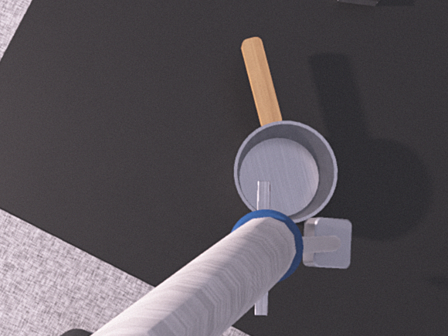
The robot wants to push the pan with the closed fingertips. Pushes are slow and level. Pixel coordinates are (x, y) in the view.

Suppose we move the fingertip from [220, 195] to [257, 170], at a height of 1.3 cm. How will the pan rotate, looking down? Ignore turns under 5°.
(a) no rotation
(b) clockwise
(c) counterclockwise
b
